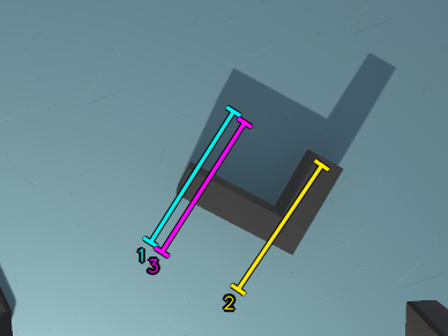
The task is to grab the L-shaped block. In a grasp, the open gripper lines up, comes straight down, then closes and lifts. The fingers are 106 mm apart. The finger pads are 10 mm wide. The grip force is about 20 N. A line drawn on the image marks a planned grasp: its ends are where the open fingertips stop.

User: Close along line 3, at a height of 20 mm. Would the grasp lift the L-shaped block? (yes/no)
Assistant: yes
